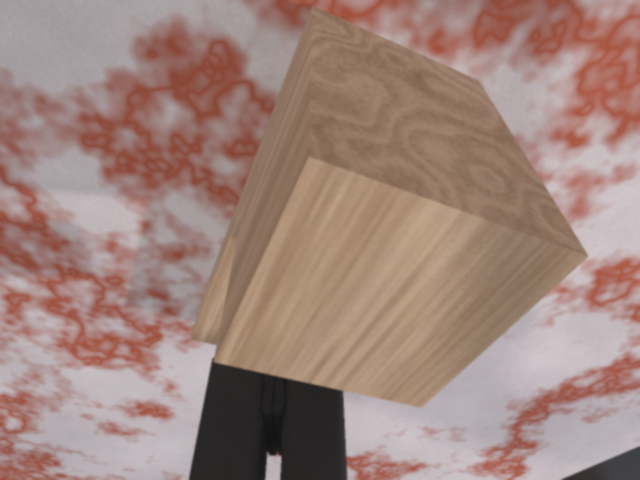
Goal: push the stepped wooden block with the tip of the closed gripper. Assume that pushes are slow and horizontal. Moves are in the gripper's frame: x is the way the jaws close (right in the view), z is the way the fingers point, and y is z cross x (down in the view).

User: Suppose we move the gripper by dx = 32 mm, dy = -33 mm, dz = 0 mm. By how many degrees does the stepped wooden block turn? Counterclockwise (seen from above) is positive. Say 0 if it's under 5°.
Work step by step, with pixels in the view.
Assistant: The push goes from (279, 377) to (420, 294).
In the view, it goes mostly right.
The center of mass is at (339, 226). Projected to the push's height, it's at (342, 279).
The push's line passes below the center of mass.
Pushing right, below the center of mass, turns it counterclockwise.
Answer: 23
